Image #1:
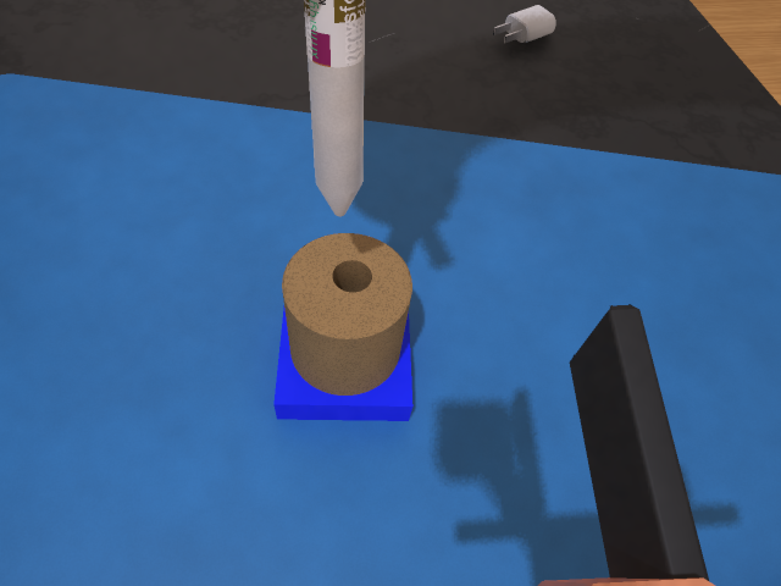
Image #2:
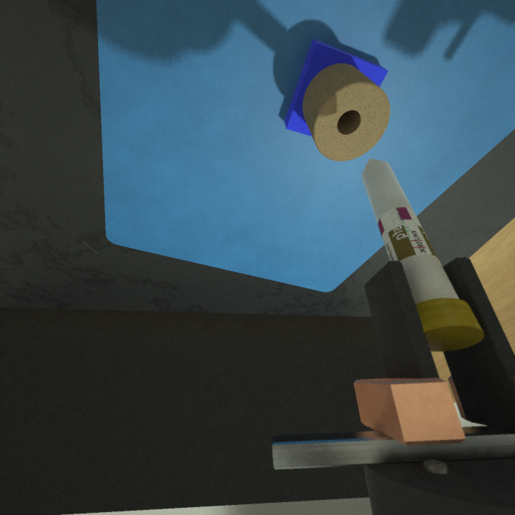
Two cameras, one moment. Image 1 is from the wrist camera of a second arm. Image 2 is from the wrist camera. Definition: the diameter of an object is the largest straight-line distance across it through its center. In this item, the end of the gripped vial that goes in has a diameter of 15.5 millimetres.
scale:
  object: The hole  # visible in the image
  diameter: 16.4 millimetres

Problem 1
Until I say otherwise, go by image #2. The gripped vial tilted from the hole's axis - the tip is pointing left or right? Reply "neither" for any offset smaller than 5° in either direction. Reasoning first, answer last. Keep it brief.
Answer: Tip at (371, 161)
50 mm back along its center line: (392, 212)
If it were straight, that would be at (406, 212)
The difference has a component of 13.4 px left
At about 2.06 px/mm, that's 13.4 / 2.06 = 6.5 mm
Its tail end leans asin(6.5 / 50) = 7° that way, so its tip points right
Answer: Right

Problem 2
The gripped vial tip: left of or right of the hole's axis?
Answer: Right

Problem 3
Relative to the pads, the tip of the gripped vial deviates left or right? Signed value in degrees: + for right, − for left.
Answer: +7

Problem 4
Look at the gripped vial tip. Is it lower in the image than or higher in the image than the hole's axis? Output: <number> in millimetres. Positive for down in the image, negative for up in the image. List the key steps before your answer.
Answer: Tip at (371, 161), hole at (349, 122)
Gap along the axis ≈ 43.5 mm
Pushed straight in, it lands at (351, 132)
Its miss has a component of 9.8 px down in the image
Scale that way ≈ 1.52 px/mm
Offset = 9.8 / 1.52 = 6.4 mm
Answer: +6.4

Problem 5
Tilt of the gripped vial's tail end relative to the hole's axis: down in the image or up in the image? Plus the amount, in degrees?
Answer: 0°
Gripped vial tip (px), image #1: (340, 212)
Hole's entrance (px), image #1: (352, 276)
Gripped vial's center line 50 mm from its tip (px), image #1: (336, 75)
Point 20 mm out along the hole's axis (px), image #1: (353, 245)
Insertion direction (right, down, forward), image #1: [-0.08, 0.57, 0.82]
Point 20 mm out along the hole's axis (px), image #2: (357, 134)
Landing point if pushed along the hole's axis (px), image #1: (339, 285)

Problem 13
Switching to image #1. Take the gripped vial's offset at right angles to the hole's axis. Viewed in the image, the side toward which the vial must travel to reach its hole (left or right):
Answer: Right
